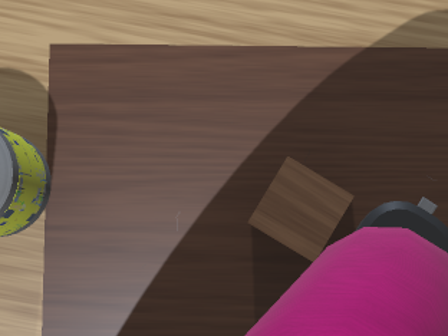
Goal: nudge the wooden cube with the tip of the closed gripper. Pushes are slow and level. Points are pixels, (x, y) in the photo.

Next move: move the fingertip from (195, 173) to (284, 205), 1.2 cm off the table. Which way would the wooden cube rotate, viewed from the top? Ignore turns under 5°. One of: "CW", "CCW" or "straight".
straight
